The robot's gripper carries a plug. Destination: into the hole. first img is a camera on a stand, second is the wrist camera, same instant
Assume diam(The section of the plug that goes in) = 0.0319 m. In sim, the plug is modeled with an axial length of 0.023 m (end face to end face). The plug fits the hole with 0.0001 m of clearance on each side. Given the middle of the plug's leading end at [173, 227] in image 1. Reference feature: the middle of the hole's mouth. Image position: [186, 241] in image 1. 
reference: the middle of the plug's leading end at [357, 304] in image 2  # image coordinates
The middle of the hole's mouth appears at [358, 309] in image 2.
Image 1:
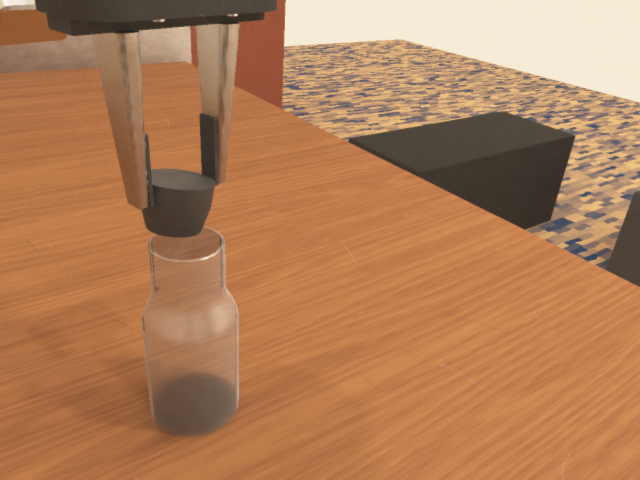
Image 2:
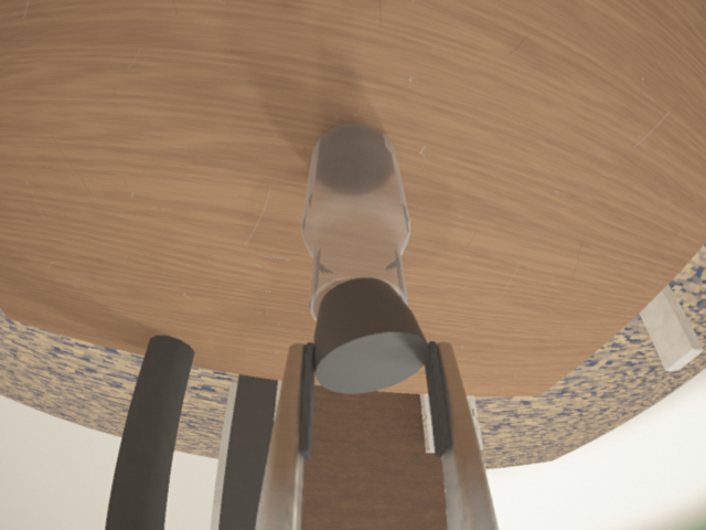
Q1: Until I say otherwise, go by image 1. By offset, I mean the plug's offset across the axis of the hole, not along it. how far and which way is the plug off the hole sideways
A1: 5.4 mm left
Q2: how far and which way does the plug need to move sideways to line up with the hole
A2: 5.4 mm right
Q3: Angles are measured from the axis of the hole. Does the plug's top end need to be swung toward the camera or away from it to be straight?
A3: The top end needs to be swung toward the camera.
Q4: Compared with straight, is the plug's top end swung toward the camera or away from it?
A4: The top end is swung away from the camera.
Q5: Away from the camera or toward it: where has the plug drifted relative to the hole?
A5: Away from it
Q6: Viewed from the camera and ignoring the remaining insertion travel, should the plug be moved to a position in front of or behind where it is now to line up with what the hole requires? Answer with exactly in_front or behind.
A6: in_front
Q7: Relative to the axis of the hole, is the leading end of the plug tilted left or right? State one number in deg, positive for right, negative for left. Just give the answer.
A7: -8
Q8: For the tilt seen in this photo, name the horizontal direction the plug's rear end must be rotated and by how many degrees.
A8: Left, 8°
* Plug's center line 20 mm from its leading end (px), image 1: [177, 186]
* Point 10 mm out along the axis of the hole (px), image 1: [185, 222]
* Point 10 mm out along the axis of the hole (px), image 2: [359, 333]
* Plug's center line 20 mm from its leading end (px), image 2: [371, 356]
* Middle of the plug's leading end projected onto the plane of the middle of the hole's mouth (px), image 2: [357, 294]
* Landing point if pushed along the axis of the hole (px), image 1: [174, 235]
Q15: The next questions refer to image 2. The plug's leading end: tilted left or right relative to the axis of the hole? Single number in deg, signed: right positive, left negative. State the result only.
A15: -10
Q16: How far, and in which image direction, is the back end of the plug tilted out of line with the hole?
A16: 10° to the right
